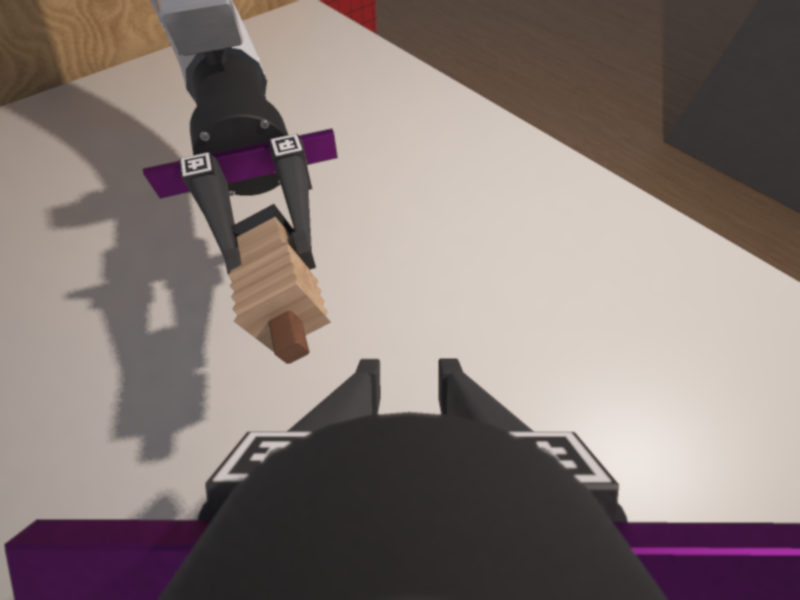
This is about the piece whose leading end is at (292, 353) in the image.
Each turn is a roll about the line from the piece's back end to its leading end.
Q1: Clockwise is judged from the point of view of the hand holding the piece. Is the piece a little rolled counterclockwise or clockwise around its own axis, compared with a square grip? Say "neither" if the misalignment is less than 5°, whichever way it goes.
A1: Clockwise
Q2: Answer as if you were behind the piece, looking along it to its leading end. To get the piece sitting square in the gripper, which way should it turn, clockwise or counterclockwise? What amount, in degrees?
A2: Counterclockwise, 16.6°
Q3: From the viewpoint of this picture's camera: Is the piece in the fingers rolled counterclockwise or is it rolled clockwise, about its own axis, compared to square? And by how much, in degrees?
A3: Counterclockwise, 16.6°
